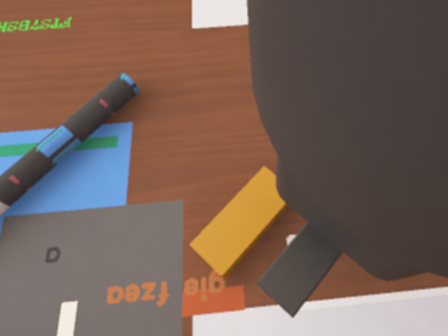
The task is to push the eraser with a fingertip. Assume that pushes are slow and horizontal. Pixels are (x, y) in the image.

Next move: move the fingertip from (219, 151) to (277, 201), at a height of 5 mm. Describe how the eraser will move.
It slides, and turns clockwise by about 35° (seen from above).
